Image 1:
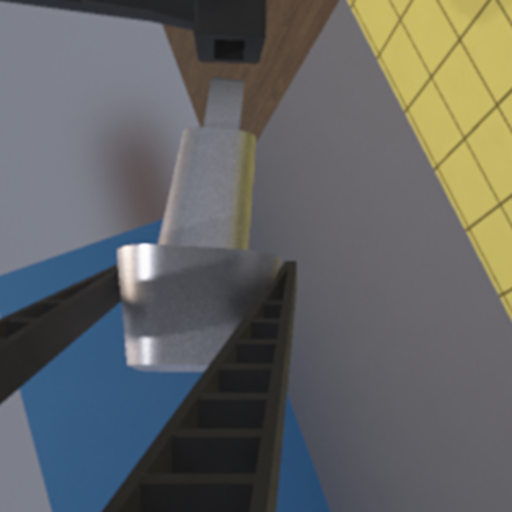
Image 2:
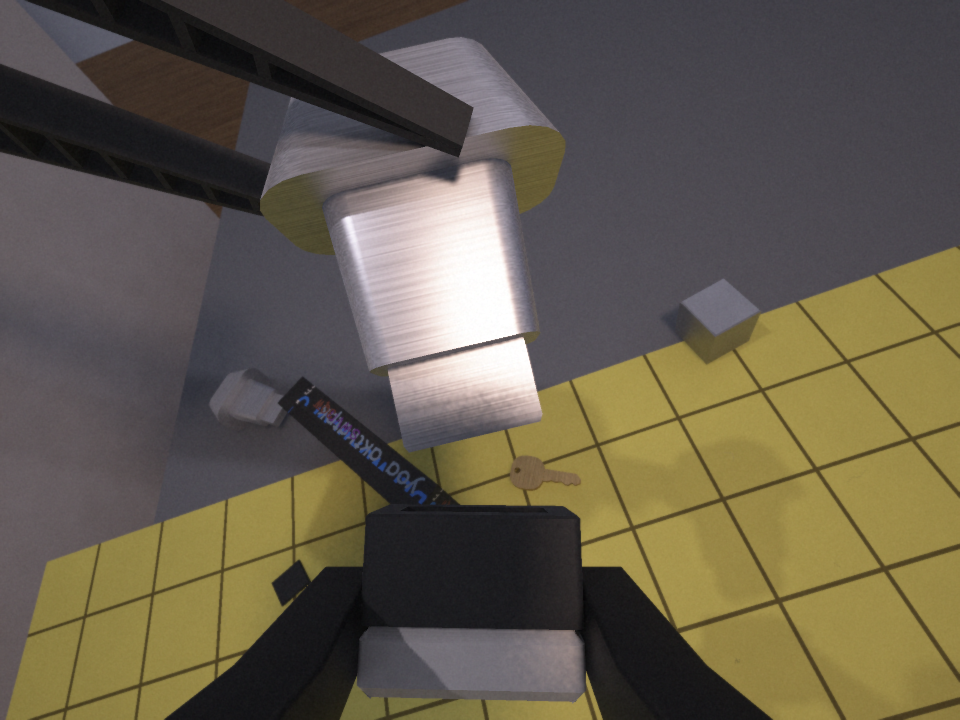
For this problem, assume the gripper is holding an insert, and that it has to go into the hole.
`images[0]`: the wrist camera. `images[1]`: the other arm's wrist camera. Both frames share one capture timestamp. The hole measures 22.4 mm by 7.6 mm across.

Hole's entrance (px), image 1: [229, 50]
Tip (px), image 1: [227, 96]
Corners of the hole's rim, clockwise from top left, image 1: [212, 39], [246, 40], [243, 60], [214, 59]
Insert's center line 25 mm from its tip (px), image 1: [213, 196]
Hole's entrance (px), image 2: [474, 509]
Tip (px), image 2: [475, 435]
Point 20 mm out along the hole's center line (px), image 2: [475, 384]
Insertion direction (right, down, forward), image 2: [-0.01, 0.98, -0.21]
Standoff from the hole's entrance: 1.15 cm
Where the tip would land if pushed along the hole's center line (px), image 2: [474, 509]
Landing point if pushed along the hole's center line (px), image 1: [229, 50]

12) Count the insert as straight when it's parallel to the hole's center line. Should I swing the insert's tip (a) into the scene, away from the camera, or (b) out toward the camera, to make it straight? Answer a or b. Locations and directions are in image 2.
b

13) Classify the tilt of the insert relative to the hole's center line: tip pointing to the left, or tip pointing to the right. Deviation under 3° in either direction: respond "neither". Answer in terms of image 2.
Right

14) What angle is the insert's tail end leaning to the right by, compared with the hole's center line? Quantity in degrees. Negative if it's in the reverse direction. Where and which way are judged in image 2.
-14

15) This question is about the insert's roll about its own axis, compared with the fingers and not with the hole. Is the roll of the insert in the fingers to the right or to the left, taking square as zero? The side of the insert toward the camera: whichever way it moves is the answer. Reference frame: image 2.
Left

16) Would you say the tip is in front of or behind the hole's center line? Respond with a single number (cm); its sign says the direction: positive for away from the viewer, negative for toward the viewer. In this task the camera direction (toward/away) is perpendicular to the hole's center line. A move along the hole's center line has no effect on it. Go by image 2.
-0.01
